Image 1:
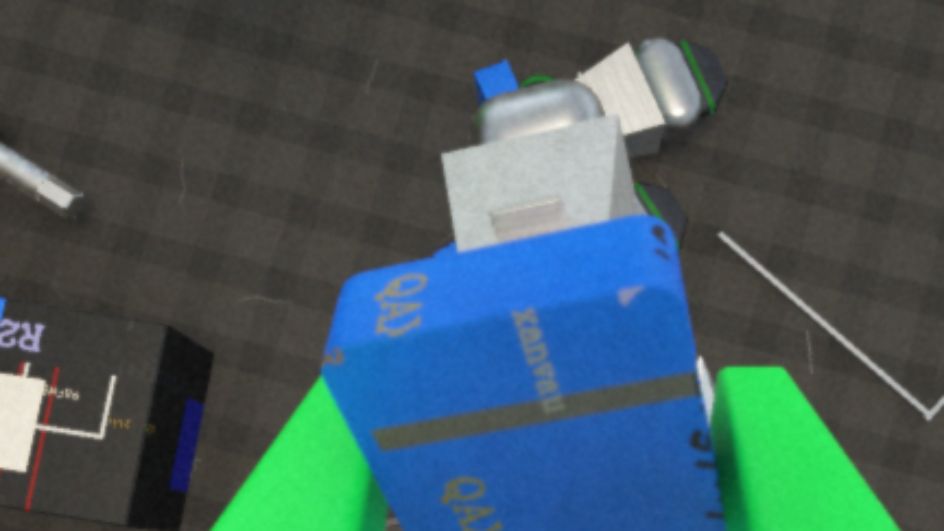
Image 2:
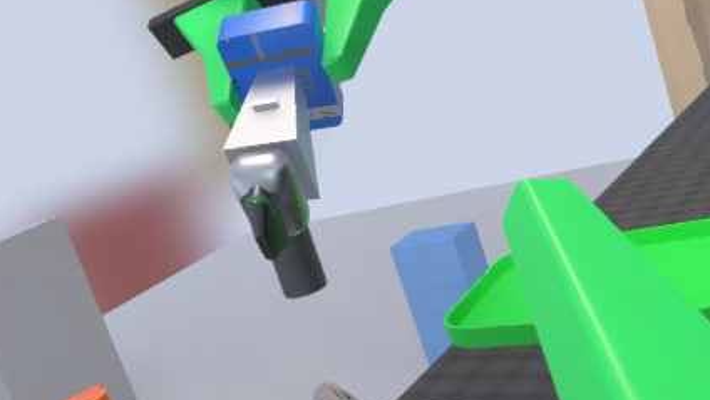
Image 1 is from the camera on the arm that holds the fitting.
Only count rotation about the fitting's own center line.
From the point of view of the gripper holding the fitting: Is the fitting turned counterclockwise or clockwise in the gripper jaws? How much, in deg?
Counterclockwise, 14 degrees

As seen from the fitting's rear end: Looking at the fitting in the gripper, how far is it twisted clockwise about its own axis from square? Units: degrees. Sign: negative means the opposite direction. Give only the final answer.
-14

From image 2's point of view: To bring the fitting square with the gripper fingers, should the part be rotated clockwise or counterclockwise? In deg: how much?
Counterclockwise, 14 degrees
